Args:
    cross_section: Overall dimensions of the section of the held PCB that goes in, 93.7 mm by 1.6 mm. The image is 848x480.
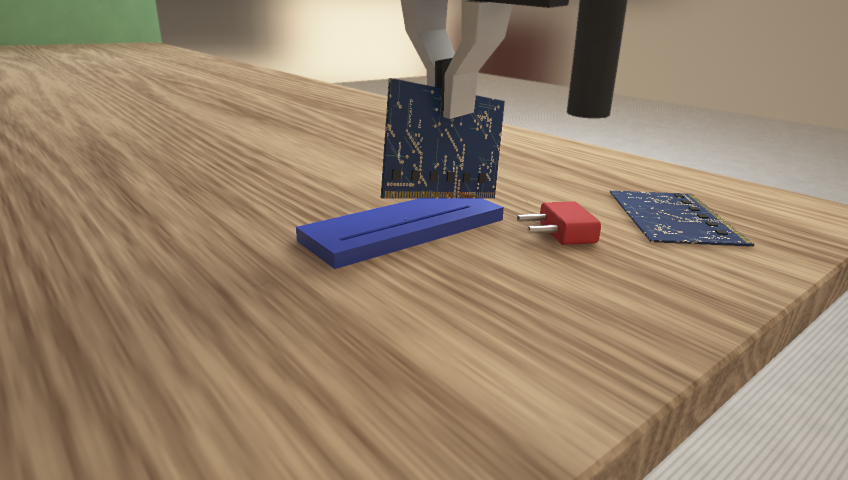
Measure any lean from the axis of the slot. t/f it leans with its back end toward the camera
false

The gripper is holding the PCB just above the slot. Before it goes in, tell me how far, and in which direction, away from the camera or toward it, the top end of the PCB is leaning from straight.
14 degrees, away from the camera

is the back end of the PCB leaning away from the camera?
yes

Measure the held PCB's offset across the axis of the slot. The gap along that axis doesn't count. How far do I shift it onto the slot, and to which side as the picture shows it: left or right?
19.3 mm to the left

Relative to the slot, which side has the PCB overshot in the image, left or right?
Right

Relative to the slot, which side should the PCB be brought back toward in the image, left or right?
Left

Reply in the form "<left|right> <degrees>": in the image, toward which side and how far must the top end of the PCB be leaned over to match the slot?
left 3
